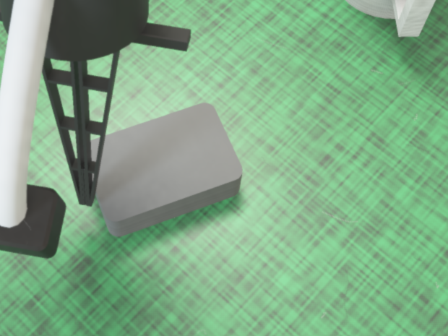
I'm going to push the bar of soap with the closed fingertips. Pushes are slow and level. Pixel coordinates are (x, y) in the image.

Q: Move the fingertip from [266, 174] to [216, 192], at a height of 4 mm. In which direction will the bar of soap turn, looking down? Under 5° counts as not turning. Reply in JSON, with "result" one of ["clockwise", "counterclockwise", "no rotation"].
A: {"result": "clockwise"}
